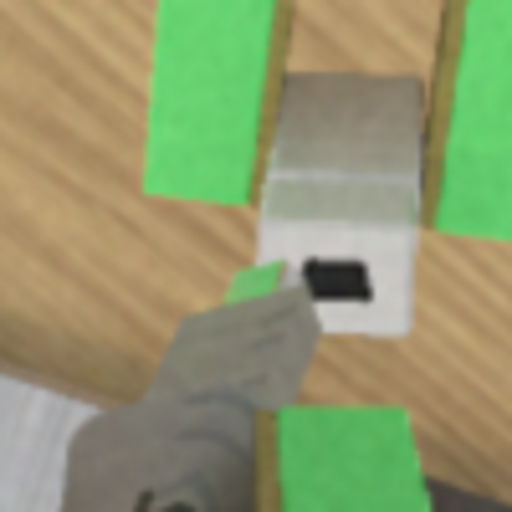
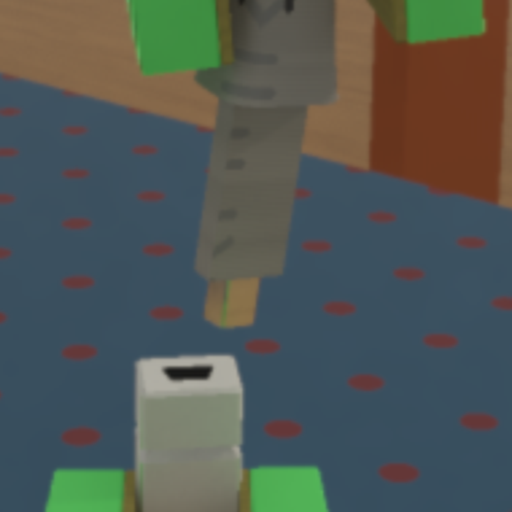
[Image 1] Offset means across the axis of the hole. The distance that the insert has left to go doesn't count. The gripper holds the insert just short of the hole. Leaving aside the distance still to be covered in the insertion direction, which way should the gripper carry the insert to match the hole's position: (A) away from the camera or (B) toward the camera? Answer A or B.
A
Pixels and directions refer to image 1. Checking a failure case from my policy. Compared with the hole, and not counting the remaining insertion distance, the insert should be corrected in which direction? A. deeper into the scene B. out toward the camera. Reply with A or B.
A
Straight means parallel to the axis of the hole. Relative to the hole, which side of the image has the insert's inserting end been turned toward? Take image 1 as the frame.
Right
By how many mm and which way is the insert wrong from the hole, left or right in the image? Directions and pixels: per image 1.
3.8 mm left
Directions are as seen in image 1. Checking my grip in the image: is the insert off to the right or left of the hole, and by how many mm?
Left, 3.8 mm
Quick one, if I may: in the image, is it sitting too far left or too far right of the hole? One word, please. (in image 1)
left
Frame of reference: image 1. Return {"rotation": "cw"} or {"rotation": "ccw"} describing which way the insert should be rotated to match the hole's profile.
{"rotation": "cw"}
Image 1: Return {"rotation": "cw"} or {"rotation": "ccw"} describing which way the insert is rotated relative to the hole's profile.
{"rotation": "ccw"}
